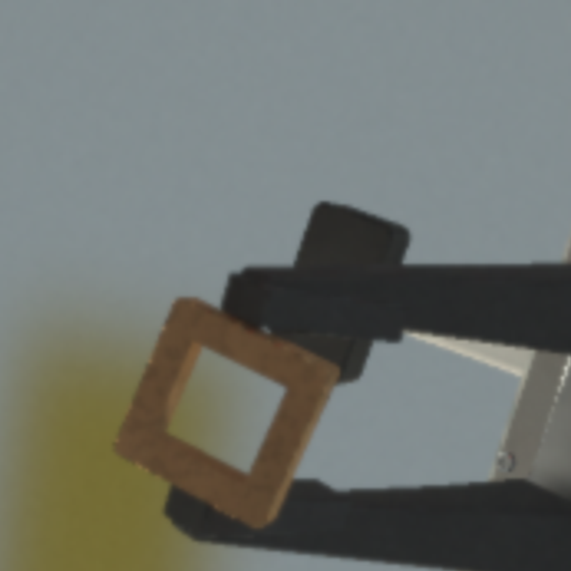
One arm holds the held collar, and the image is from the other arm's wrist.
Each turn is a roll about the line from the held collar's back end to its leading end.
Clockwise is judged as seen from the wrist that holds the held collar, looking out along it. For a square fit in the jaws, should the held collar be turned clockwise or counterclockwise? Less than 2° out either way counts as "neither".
clockwise
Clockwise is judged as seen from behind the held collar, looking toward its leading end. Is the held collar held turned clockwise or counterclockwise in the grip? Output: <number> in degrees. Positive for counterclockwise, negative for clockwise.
+7
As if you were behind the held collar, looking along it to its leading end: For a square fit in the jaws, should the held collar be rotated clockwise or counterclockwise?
clockwise
